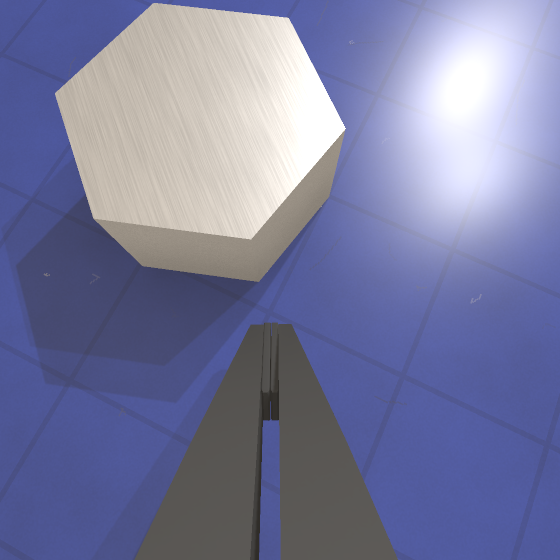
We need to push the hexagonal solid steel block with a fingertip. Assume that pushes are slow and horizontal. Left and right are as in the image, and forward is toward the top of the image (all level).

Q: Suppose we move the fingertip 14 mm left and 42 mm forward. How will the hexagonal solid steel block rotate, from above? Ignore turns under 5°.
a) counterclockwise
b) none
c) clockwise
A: b

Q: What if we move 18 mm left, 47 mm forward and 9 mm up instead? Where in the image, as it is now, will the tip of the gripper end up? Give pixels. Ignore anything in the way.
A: (219, 193)

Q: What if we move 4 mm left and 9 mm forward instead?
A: (260, 307)

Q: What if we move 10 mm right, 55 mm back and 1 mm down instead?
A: (302, 523)

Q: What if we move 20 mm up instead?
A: (270, 325)

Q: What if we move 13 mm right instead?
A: (311, 335)

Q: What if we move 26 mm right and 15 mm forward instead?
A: (349, 292)
